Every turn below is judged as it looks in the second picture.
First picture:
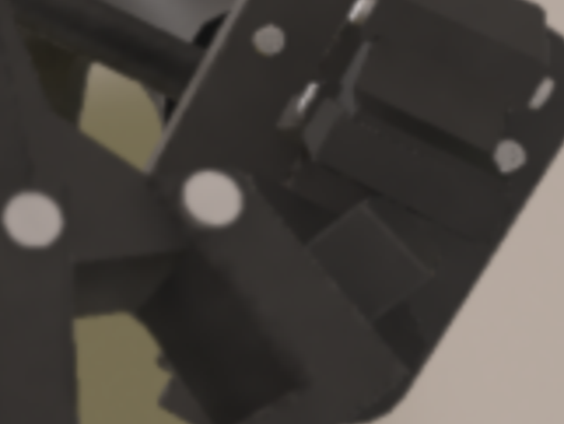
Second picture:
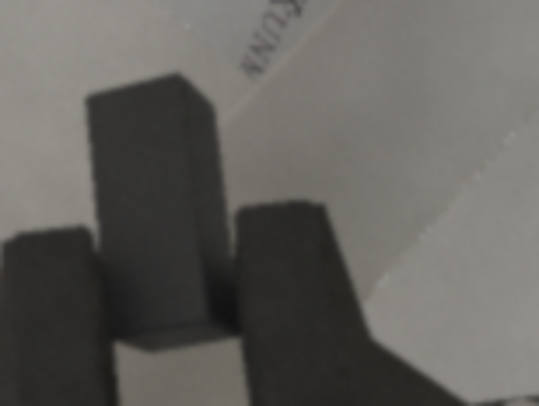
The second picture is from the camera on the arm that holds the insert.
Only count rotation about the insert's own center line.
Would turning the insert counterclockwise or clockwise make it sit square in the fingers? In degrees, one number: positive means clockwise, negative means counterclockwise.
+20
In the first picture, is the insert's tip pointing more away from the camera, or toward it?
toward
